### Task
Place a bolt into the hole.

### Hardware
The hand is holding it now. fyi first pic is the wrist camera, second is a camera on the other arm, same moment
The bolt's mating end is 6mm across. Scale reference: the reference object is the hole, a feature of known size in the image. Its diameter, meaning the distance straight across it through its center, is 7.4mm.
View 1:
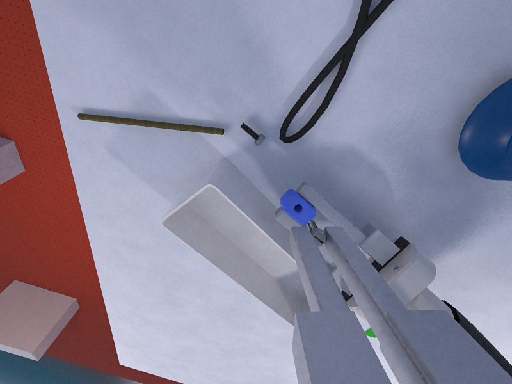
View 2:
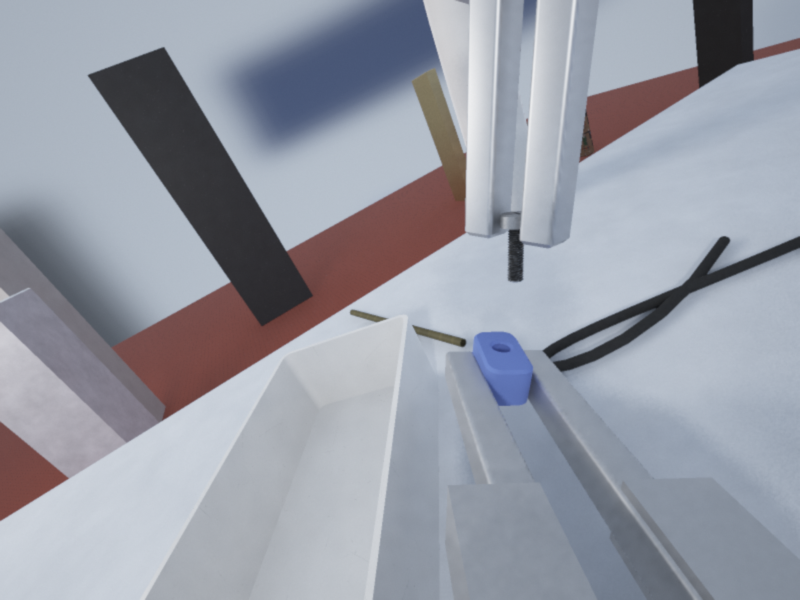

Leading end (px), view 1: (311, 223)
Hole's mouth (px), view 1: (298, 208)
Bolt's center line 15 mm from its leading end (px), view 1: (315, 232)
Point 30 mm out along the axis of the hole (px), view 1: (309, 223)
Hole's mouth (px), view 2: (501, 346)
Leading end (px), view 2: (515, 280)
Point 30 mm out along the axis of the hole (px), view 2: (510, 278)
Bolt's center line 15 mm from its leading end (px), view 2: (516, 240)
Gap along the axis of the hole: 30.1 mm
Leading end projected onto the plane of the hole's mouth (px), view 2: (505, 348)
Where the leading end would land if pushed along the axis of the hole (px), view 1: (301, 208)
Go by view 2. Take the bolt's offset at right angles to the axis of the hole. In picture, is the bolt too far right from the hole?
Yes
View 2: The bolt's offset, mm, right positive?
1.8 mm
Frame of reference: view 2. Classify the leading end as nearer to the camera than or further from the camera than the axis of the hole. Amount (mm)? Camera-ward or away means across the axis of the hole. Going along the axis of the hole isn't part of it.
1.1 mm nearer
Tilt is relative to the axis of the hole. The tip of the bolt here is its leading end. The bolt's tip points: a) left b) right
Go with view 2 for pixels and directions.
b
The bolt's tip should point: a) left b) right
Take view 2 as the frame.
a
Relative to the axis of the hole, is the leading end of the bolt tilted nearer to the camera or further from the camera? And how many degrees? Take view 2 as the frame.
4 degrees nearer
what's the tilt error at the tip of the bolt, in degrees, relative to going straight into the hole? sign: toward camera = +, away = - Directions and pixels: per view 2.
+4°
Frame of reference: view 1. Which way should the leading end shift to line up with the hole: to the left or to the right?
Left
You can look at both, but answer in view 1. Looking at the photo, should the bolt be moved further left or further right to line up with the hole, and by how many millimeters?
Further left, 2.1 mm
